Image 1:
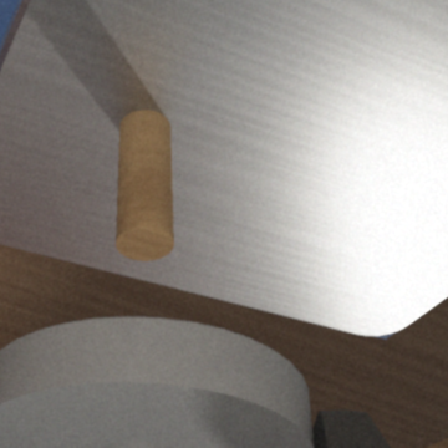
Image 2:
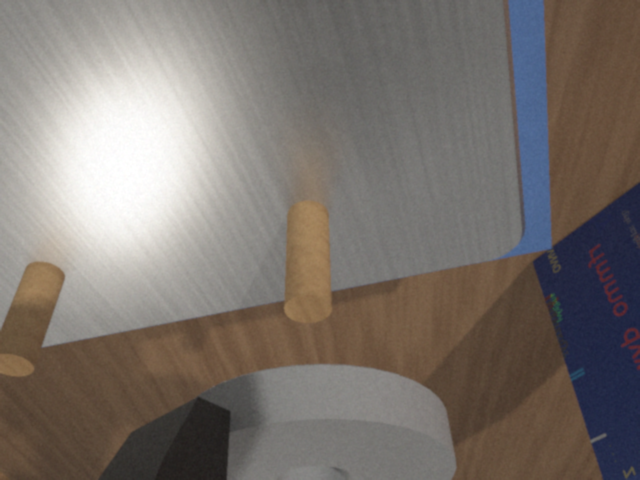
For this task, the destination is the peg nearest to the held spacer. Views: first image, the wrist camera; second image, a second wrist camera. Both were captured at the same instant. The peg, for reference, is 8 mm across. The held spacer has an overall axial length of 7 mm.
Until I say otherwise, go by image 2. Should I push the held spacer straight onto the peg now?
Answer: Yes. It's lined up and straight, so guide it straight on.
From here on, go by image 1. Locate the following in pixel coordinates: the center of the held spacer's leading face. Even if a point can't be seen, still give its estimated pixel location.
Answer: (144, 398)
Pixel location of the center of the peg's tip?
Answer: (145, 244)
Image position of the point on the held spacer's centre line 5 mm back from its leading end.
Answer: (142, 440)
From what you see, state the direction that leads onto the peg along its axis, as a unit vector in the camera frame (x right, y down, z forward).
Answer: [-0.01, -0.74, 0.68]
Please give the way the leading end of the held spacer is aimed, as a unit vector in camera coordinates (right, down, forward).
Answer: [0.03, -0.74, 0.67]
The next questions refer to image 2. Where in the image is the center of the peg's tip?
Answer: (308, 309)
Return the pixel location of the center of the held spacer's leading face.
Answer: (312, 430)
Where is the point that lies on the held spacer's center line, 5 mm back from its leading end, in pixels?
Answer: (313, 464)
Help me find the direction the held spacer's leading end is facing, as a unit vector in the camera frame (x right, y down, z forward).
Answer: [-0.05, -0.76, 0.65]
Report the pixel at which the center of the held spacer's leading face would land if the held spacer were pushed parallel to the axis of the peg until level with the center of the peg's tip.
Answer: (311, 307)
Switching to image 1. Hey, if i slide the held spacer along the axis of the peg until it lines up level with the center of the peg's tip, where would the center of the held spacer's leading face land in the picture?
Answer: (144, 247)
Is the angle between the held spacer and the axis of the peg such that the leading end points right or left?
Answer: right
